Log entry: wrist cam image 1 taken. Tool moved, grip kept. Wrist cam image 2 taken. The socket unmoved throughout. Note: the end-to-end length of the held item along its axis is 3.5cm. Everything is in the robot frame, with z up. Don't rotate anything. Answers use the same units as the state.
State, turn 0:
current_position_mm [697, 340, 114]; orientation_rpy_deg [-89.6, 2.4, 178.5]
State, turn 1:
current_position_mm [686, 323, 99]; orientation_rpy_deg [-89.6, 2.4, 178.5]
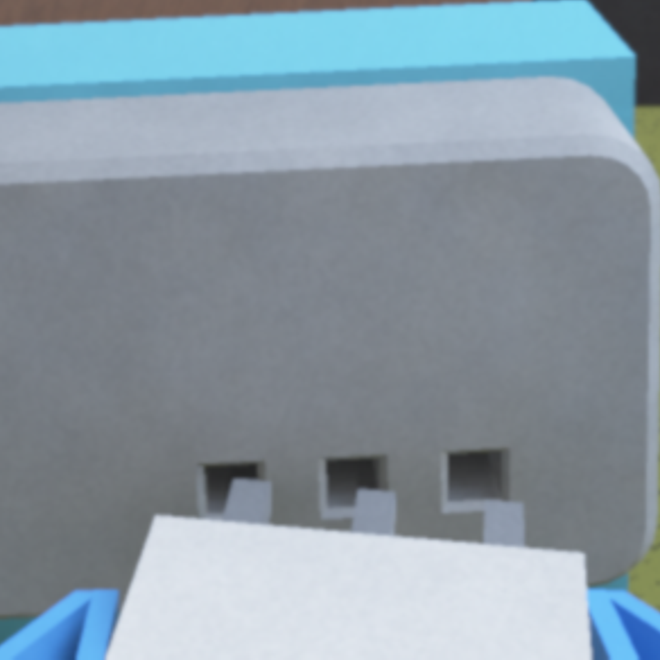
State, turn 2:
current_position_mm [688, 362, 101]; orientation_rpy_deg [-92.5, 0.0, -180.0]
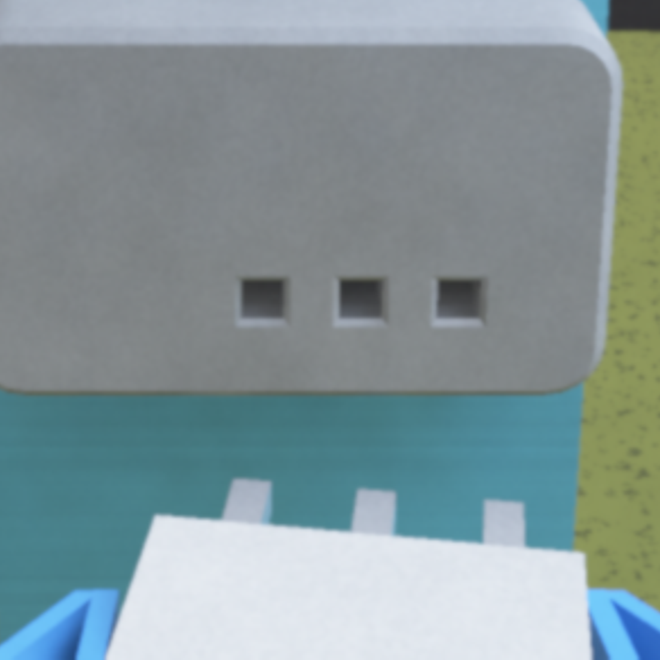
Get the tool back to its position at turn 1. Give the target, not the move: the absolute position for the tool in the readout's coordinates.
[686, 323, 99]
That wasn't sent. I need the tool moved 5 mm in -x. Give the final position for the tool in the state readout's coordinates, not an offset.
[683, 362, 101]
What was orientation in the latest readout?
[-92.5, 0.0, -180.0]
